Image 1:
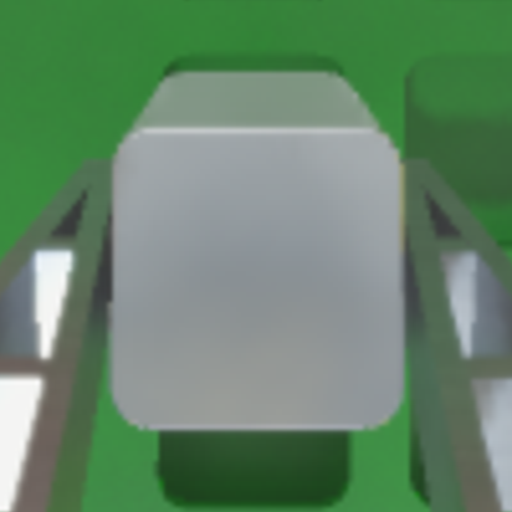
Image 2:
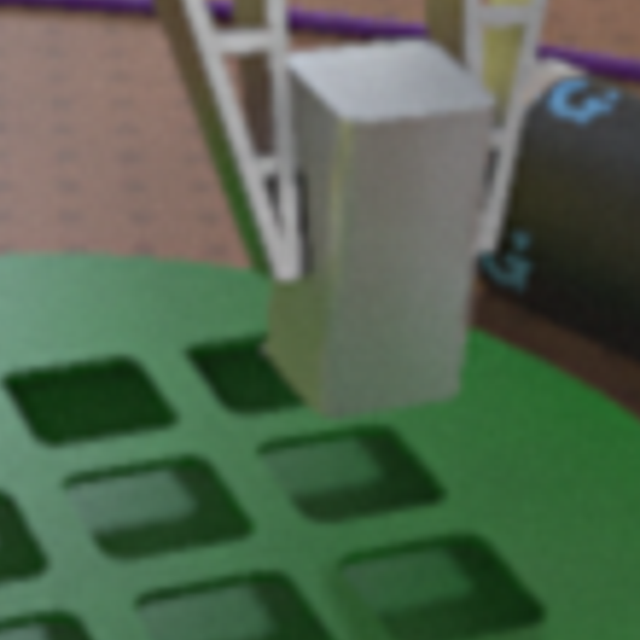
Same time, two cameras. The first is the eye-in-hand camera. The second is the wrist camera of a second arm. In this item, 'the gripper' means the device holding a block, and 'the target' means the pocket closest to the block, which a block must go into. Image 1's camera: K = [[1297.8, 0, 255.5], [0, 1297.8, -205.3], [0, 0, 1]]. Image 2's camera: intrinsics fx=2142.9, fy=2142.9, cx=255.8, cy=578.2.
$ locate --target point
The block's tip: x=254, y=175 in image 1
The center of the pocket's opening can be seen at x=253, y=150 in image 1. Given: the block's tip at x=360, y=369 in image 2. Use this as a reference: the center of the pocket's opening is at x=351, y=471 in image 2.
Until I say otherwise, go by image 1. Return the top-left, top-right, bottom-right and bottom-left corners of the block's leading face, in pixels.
x=154, y=72, x=355, y=72, x=356, y=280, x=152, y=280
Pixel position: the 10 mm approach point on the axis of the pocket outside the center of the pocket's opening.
x=253, y=162
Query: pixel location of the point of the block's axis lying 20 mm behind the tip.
x=255, y=210
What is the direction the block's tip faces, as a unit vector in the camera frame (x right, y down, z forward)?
[-0.01, 0.12, 0.99]
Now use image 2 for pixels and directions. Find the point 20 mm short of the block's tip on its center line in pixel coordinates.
x=372, y=252
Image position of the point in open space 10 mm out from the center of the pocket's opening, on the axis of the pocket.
x=356, y=417
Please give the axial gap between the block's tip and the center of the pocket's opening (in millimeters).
19 mm
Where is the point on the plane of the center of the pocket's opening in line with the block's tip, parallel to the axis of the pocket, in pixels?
x=350, y=471
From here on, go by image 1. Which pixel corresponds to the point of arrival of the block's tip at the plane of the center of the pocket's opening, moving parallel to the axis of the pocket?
x=254, y=150
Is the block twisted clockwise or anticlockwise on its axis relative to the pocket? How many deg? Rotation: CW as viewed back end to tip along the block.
0°
